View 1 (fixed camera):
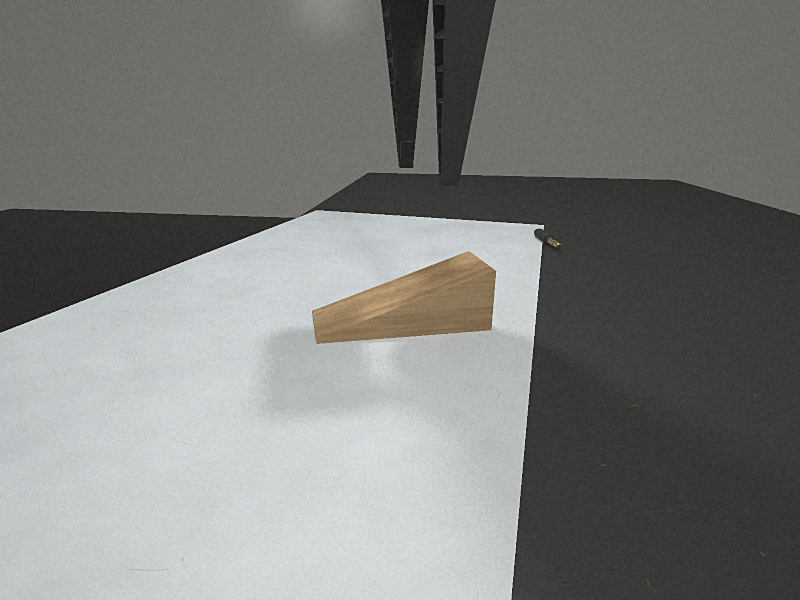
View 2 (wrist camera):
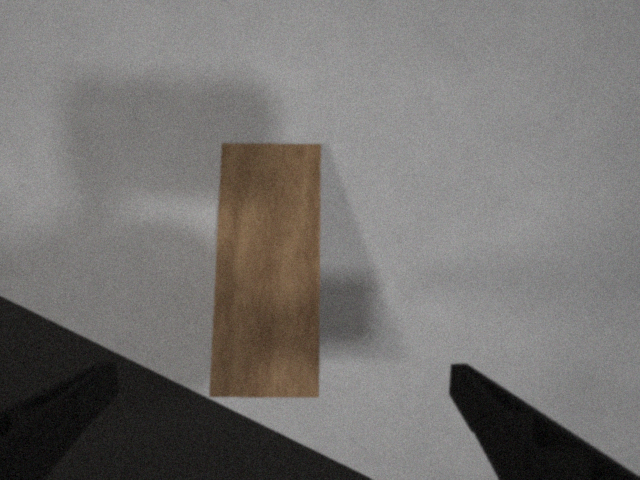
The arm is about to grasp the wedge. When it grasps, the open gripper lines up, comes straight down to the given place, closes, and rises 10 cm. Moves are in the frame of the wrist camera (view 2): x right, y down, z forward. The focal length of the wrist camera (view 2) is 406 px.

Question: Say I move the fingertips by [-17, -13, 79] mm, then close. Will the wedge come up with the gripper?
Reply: Yes

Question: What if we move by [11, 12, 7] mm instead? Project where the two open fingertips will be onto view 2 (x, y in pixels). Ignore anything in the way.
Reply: [166, 408] and [478, 409]

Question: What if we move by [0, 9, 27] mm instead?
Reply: [156, 376] and [425, 378]

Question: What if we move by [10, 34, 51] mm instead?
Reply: [202, 417] and [433, 419]

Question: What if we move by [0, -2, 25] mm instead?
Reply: [153, 348] and [426, 350]
